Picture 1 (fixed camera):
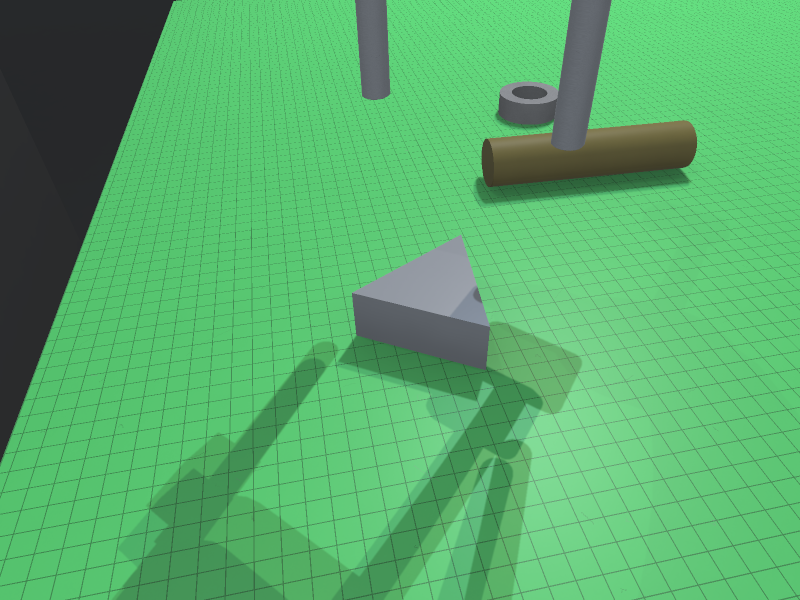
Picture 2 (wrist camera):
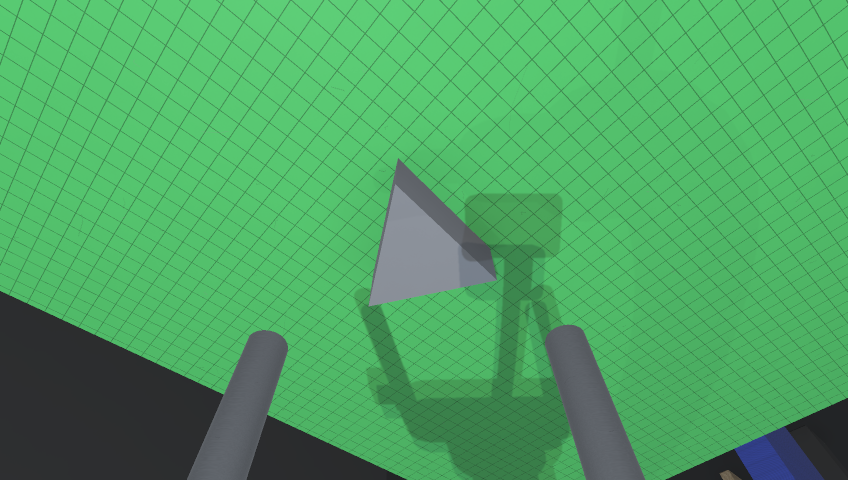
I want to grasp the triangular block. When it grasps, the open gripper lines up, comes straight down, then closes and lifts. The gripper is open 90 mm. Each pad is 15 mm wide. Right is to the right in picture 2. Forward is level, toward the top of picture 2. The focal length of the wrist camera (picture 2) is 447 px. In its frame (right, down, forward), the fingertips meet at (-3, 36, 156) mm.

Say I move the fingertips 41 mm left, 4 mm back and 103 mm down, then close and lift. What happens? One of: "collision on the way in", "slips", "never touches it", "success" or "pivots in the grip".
collision on the way in

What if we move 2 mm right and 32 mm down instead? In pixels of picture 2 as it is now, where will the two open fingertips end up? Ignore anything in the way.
(311, 285) and (531, 281)

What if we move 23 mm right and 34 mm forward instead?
(344, 266) and (637, 261)

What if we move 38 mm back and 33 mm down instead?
(319, 347) and (515, 344)
